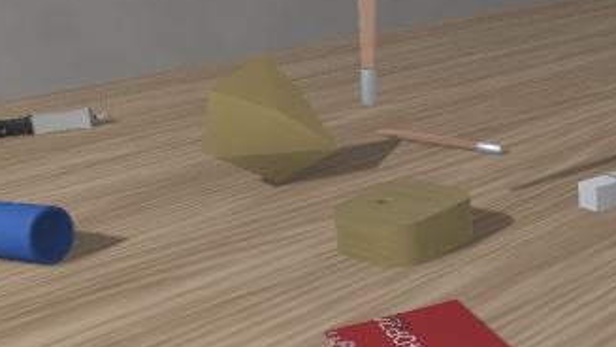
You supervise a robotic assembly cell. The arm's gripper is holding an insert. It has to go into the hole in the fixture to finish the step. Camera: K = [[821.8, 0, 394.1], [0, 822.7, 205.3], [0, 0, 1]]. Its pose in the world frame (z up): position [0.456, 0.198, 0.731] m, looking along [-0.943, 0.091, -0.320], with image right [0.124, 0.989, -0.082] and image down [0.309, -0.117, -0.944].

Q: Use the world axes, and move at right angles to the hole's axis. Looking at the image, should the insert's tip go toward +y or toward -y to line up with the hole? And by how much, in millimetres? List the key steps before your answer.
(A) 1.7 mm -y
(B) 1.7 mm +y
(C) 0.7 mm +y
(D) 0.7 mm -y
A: Move to the right ≈ 2.2 mm, along [0.08, 1.00, 0.00]
Move further from the camera ≈ -6.5 mm, along [-1.00, 0.08, 0.00]
y: 2.2 × 1.0 + -6.5 × 0.08 = 1.7 mm
Answer: B
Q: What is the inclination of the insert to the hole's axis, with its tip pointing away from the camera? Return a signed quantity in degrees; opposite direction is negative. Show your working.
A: If it were straight, the insert would be seen about 78° from end-on
It's seen about 75° from end-on
Its top leans 78 - 75 = 3° nearer to the camera, so its tip points further from the camera
Answer: 3
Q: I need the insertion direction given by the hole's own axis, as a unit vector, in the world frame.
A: [0.00, 0.00, -1.00]
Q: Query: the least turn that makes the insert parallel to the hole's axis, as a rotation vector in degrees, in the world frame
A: [4, -4, 0]
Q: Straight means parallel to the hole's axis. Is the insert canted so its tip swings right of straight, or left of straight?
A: Left
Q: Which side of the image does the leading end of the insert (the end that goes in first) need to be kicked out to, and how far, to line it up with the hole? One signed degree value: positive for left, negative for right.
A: -5°
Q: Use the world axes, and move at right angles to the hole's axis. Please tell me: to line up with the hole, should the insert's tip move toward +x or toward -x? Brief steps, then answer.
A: Move to the right ≈ 2.2 mm, along [0.08, 1.00, 0.00]
Move further from the camera ≈ -6.5 mm, along [-1.00, 0.08, 0.00]
x: 2.2 × 0.08 + -6.5 × -1.0 = 6.7 mm
Answer: +x
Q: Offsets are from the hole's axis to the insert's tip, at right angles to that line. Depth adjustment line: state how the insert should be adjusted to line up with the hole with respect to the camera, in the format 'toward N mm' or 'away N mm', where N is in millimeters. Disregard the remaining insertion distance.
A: toward 6.5 mm
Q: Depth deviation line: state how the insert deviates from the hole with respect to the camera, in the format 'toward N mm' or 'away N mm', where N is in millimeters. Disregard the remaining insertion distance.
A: away 6.5 mm
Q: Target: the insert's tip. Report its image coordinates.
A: (369, 104)
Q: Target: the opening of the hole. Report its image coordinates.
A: (385, 200)
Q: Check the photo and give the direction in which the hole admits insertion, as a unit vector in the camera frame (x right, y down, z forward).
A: [0.08, 0.94, 0.32]
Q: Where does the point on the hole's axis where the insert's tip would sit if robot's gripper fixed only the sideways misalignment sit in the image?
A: (376, 108)
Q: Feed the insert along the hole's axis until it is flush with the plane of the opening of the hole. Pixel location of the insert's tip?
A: (377, 194)
